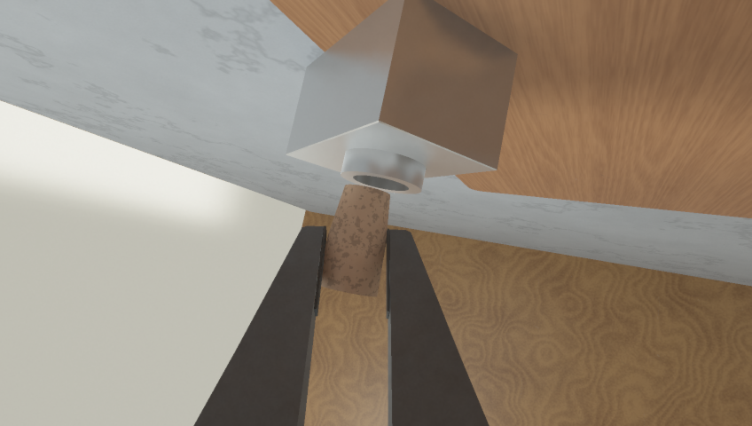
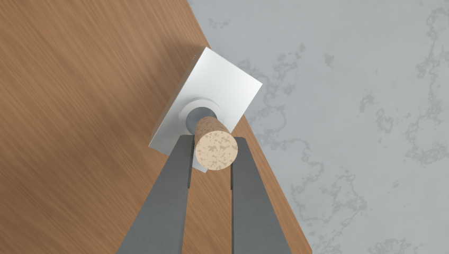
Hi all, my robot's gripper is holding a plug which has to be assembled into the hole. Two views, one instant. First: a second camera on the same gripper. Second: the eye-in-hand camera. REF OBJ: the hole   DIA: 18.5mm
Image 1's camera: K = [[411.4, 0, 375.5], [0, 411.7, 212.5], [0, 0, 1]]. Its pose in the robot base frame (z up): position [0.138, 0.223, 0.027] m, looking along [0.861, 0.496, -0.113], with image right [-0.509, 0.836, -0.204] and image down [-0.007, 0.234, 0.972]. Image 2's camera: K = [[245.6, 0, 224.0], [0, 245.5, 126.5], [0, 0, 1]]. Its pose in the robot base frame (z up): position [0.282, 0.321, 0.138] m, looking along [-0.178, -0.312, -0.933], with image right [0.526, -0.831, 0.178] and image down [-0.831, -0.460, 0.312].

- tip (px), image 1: (367, 190)
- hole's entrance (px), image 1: (380, 183)
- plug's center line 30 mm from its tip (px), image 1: (347, 284)
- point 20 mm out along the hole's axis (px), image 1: (368, 243)
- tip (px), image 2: (208, 128)
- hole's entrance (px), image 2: (201, 122)
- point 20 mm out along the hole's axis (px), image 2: (205, 134)
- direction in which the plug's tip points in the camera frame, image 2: [-0.18, -0.31, 0.93]
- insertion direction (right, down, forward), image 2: [-0.18, -0.31, 0.93]
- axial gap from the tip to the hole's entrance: 3.7 mm
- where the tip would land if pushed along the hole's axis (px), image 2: (207, 126)
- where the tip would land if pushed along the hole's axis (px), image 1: (370, 179)

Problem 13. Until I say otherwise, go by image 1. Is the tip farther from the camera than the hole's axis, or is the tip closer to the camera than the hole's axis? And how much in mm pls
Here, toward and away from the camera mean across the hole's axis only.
closer, 2.7 mm

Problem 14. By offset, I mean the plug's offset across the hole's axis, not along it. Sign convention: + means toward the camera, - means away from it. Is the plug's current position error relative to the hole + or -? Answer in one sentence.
The error is +.

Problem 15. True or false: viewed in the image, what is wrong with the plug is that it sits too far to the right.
False

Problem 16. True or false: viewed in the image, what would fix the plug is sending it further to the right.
True

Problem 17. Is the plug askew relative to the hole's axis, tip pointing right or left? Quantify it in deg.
0°

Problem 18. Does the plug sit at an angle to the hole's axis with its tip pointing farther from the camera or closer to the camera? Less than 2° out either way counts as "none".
none
